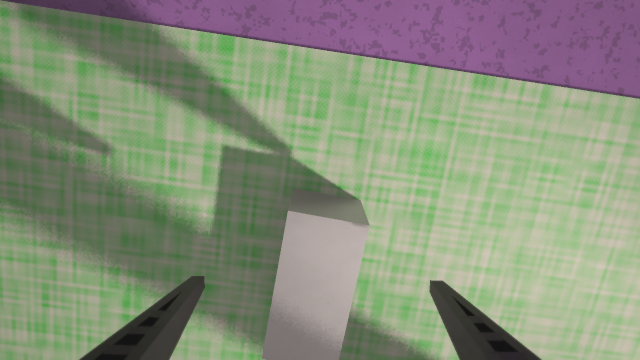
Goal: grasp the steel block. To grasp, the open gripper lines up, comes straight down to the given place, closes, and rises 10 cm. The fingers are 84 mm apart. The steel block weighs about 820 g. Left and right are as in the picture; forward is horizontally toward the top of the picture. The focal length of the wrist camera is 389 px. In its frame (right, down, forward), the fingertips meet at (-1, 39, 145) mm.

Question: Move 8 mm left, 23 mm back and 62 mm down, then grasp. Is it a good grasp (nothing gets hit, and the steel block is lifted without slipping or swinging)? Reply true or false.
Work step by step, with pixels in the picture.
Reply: Open fingertips: (226, 265) and (381, 268)
Their height above the table: 5 mm
Way in: clear.
The fingers overlap it by 34 mm from their tips.
Width at the pads: 37 mm
Once gripped, the pads press on it about 10° from head-on.
Weight: about 820 g
Center of mass: (314, 274), 3 mm horizontally from the middle of where it's gripped
The pads can hold that.
Answer: true
